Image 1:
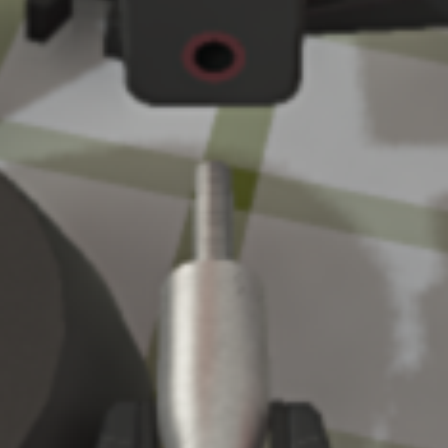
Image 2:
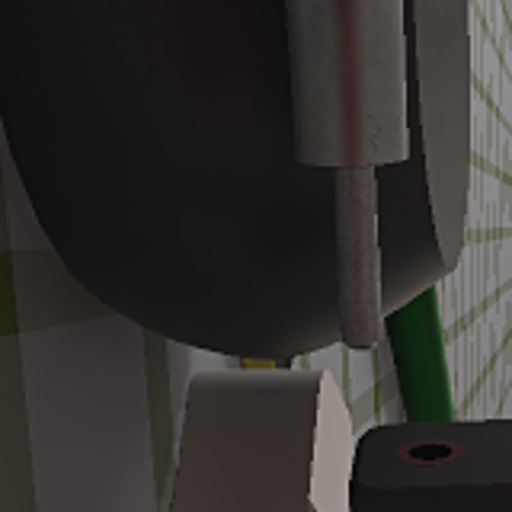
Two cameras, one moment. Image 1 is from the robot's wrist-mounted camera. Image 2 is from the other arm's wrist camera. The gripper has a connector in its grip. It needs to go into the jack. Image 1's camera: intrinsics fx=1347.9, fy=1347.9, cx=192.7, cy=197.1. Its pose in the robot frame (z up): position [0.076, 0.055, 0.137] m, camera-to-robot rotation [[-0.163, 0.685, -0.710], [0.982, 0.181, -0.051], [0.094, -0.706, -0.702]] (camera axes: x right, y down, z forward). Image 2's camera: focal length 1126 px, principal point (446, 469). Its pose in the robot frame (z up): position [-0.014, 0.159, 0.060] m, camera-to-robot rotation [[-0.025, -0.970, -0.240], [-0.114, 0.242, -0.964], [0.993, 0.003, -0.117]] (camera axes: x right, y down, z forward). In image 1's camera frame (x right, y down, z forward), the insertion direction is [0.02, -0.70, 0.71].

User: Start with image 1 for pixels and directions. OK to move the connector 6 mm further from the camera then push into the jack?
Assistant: No. That move goes the wrong way. Shift the connector 6 mm nearer to the camera. Then slide it straight in.
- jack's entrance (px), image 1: (214, 57)
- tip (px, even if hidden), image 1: (213, 170)
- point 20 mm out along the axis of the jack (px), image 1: (212, 184)
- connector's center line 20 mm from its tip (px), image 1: (213, 311)
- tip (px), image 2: (362, 346)
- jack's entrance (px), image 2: (430, 452)
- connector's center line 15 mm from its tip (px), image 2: (354, 191)
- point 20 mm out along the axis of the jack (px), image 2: (420, 258)
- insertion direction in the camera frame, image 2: [0.04, 0.92, 0.38]
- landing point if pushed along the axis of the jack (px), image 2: (370, 454)
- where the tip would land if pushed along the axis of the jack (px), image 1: (214, 100)
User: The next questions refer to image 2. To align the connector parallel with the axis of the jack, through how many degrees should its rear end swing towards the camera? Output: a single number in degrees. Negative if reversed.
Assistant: 0
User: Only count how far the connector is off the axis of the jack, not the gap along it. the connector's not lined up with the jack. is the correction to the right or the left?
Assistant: to the right
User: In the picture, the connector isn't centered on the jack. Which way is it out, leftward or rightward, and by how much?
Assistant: Leftward, 6 mm
